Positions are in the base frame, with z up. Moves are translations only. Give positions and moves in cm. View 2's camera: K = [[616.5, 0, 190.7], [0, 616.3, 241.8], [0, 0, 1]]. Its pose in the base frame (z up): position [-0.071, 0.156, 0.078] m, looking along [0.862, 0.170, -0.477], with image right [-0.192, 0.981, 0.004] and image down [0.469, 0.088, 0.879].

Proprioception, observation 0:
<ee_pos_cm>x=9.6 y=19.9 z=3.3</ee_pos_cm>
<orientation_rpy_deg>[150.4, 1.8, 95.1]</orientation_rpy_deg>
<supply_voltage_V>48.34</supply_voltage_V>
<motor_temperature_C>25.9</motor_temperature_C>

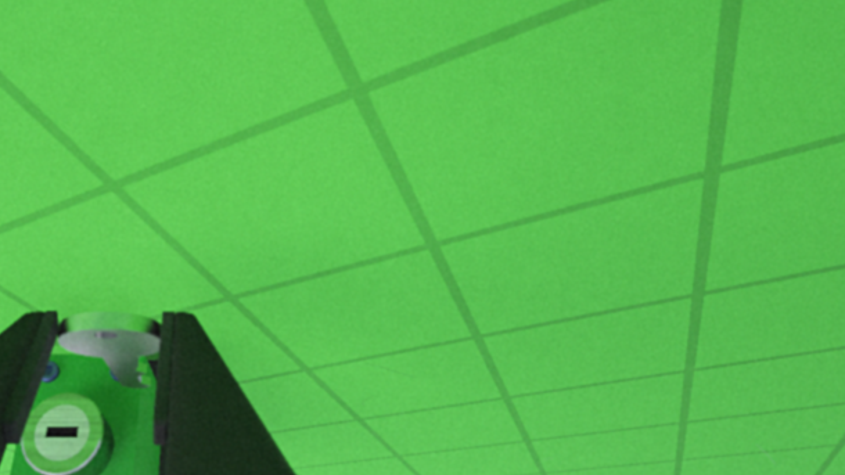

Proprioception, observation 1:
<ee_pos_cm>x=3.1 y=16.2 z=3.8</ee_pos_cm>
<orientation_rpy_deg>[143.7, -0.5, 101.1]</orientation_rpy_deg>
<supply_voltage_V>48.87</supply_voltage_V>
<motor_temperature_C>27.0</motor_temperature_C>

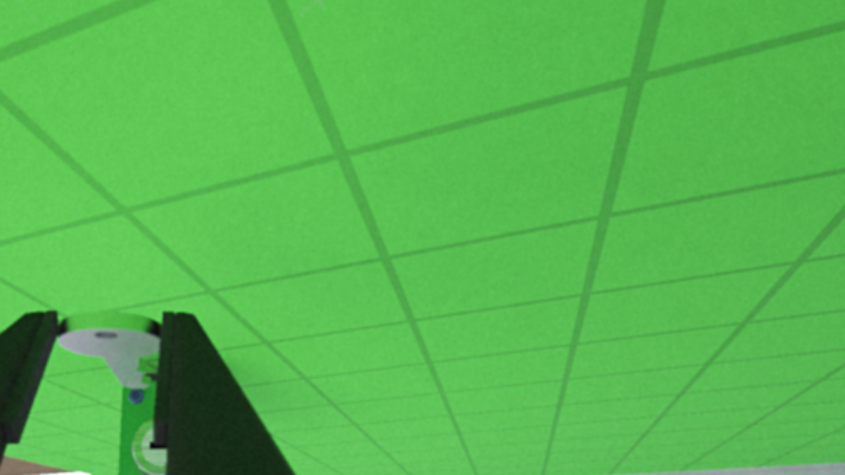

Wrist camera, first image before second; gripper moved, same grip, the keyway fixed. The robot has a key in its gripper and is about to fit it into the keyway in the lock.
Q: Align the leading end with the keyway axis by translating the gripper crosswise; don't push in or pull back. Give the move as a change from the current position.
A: x=0.0 y=0.1 z=0.0
